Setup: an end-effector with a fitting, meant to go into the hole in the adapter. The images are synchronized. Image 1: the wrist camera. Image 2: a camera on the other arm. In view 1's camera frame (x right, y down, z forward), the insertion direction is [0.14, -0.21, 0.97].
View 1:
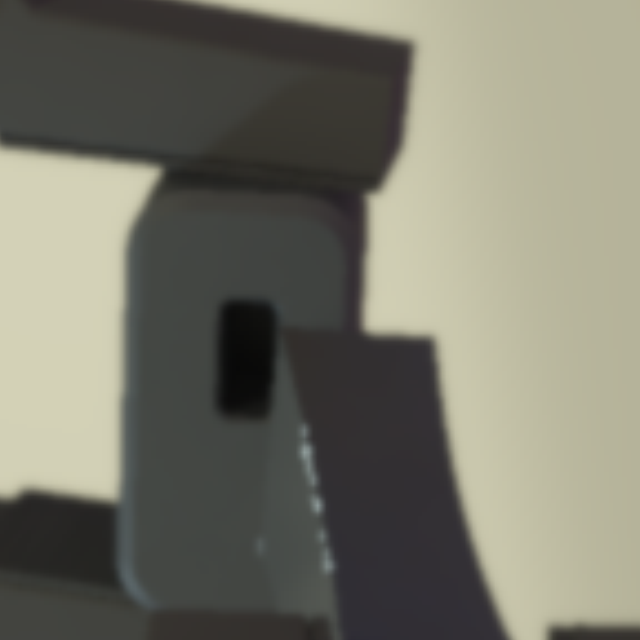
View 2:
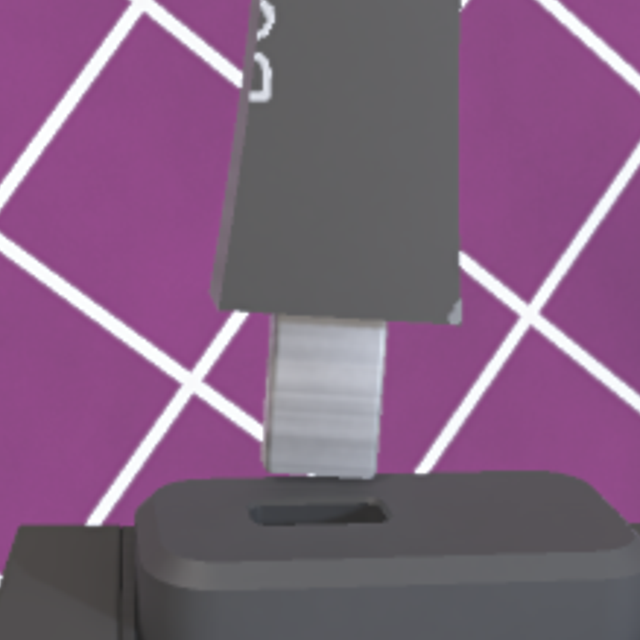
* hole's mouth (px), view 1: (248, 361)
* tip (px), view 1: (333, 380)
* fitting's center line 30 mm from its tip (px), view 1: (374, 577)
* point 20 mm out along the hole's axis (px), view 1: (224, 453)
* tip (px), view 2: (317, 471)
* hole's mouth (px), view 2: (318, 511)
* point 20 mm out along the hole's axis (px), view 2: (323, 199)
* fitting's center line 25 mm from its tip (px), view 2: (345, 95)
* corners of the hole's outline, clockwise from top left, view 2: (249, 501), (378, 498), (390, 520), (257, 524)
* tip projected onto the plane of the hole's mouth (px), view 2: (317, 478)
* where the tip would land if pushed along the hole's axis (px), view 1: (333, 378)

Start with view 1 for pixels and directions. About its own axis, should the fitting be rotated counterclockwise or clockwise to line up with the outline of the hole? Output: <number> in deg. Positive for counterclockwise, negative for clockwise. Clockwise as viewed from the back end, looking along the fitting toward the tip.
3

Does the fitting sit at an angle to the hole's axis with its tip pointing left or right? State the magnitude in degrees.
left, 7 degrees

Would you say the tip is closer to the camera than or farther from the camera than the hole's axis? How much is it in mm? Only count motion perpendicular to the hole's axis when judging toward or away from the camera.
0 mm

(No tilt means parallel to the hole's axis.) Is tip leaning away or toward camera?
toward
